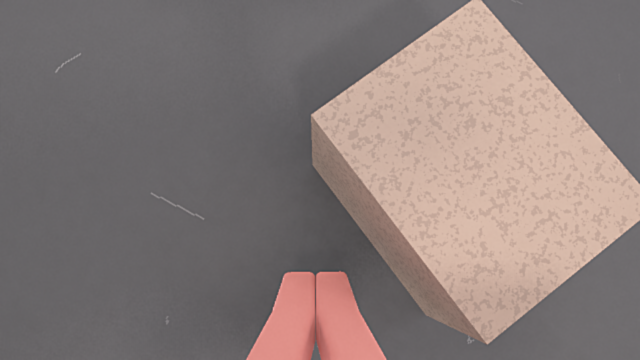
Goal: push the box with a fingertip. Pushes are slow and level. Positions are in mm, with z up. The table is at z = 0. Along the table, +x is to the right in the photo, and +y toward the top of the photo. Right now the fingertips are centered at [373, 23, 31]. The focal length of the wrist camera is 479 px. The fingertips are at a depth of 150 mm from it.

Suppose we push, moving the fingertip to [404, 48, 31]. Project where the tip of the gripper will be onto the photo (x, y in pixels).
[411, 211]

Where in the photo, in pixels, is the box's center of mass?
[447, 180]

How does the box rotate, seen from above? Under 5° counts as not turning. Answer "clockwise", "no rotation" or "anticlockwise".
no rotation
